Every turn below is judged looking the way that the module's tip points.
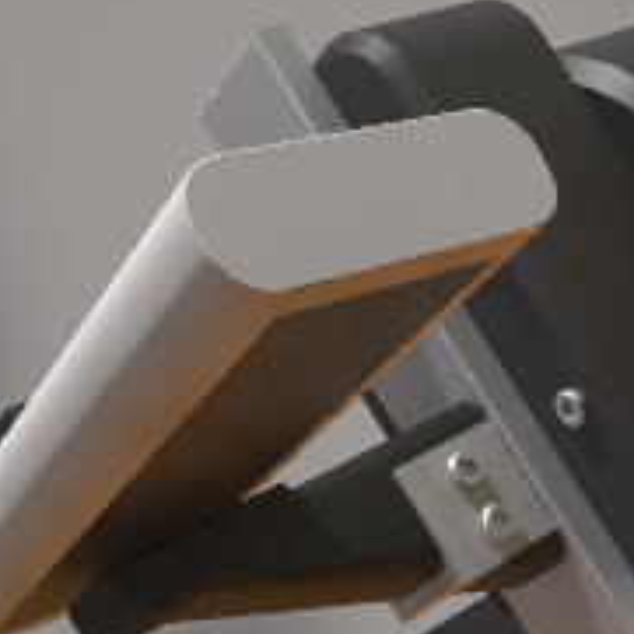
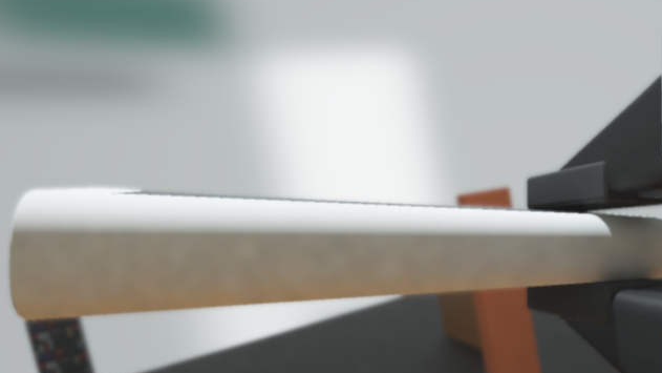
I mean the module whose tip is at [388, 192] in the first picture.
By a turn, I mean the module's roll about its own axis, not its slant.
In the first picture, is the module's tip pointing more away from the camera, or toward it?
toward

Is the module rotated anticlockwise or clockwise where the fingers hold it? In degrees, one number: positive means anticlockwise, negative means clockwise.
6
